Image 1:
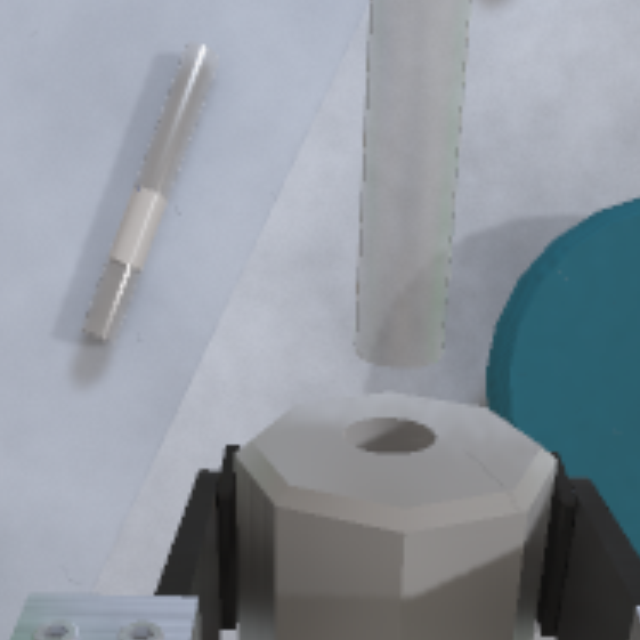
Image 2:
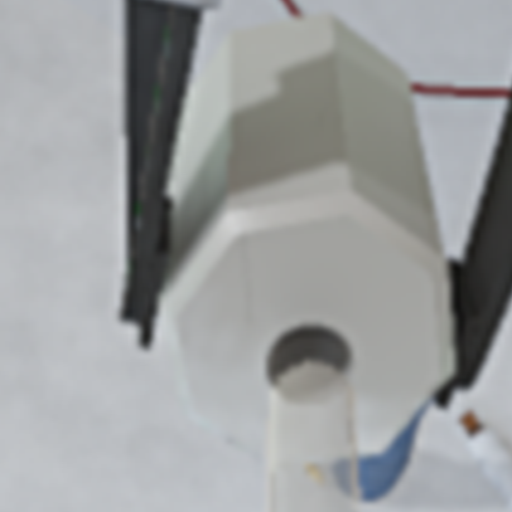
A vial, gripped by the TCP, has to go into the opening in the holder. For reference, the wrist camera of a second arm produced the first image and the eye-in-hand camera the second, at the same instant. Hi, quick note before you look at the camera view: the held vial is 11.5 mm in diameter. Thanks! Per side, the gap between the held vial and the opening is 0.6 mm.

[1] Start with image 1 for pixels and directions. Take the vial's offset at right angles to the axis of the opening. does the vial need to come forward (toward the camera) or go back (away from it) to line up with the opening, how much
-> back, 1.6 mm
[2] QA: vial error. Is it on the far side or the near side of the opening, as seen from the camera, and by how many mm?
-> Near side, 1.6 mm
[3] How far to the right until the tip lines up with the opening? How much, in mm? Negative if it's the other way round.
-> -0.6
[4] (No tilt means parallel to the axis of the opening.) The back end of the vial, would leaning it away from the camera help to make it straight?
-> No
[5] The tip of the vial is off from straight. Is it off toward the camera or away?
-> toward
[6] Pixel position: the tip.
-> (398, 356)
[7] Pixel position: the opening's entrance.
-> (389, 435)
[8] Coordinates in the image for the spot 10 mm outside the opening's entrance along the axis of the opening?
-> (392, 364)
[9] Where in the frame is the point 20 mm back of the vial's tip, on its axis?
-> (408, 196)
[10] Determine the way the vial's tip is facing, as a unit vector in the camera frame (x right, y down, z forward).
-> [-0.03, 0.91, 0.41]
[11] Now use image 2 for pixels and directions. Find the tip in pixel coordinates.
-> (312, 397)
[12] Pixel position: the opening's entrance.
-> (309, 365)
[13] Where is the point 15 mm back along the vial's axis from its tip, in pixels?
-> (312, 463)
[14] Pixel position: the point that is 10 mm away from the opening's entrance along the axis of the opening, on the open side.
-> (312, 402)
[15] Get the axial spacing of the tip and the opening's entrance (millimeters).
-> 11.8
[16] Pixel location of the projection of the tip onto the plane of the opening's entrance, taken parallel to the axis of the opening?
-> (309, 354)
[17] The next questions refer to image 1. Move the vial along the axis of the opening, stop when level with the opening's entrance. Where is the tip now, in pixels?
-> (393, 440)
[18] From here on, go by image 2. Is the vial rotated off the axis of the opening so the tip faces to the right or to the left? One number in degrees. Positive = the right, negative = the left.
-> 2
